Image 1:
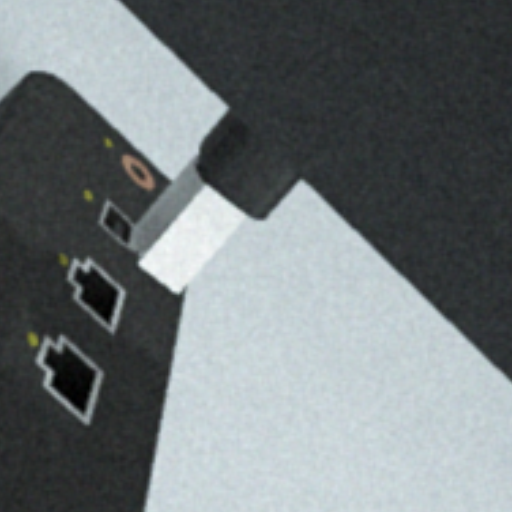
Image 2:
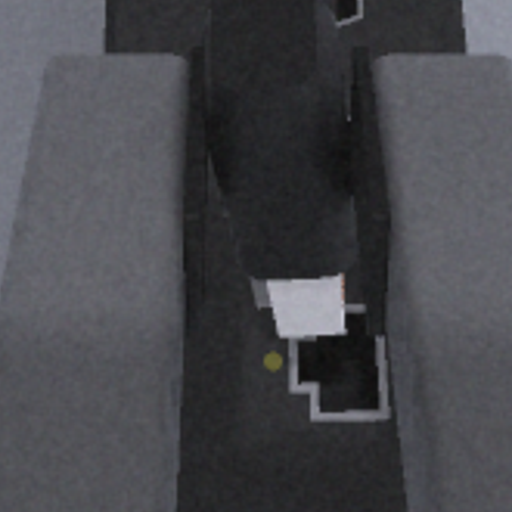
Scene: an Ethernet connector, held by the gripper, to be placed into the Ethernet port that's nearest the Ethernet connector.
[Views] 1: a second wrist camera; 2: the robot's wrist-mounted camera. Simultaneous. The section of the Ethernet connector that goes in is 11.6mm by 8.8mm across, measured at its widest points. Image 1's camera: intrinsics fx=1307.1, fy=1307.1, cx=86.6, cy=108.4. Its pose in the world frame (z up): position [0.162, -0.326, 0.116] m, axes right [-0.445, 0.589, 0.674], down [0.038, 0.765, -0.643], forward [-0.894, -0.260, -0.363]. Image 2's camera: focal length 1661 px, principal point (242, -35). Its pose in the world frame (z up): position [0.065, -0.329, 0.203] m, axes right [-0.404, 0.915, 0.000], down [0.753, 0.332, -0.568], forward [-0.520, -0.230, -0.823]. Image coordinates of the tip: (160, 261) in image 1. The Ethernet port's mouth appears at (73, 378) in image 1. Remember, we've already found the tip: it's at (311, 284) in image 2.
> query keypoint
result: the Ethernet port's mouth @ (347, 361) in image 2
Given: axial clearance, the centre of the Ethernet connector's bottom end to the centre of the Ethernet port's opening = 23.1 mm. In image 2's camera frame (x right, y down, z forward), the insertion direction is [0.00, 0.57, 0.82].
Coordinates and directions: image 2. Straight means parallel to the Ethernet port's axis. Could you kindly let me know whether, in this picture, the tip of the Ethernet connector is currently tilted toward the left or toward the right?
The tip is tilted toward the right.
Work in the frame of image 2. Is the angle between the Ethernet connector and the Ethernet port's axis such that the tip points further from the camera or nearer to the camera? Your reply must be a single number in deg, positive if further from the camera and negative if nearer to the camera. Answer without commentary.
-3
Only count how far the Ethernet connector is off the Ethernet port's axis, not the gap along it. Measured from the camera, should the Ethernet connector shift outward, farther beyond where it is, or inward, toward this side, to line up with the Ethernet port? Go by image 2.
Outward
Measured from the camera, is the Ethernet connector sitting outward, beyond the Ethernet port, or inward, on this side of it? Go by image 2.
Inward
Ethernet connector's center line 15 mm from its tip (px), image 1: (229, 182)
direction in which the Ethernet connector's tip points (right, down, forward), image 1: [-0.59, 0.74, 0.32]
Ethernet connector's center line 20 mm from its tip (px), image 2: (292, 184)
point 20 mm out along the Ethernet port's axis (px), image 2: (357, 289)
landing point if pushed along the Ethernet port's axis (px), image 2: (304, 367)
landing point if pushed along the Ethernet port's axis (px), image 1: (48, 359)
